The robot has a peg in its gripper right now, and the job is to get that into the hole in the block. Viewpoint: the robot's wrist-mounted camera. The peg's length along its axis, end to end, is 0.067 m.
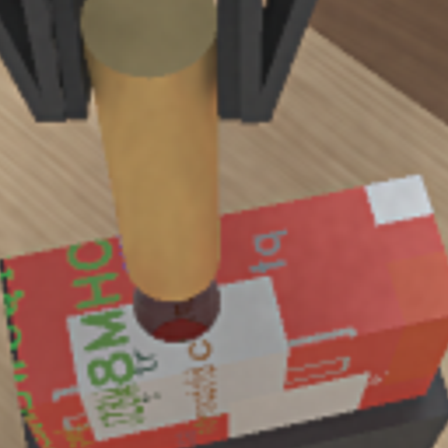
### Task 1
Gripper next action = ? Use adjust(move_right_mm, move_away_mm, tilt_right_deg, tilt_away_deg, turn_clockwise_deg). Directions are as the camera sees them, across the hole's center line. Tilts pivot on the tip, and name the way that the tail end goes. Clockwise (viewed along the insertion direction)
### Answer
adjust(0.0, 0.0, 0, 0, 0)
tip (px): (172, 256)
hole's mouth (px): (176, 301)
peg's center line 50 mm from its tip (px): (156, 96)
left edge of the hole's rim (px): (132, 305)
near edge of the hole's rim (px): (181, 343)
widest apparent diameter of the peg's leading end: 95 px
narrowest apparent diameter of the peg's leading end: 87 px
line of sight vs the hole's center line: 21 degrees
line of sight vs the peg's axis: 23 degrees
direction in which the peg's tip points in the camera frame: [-0.01, 0.46, 0.89]
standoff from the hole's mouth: 19.6 mm
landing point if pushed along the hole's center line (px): (176, 301)
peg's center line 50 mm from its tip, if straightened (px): (156, 95)
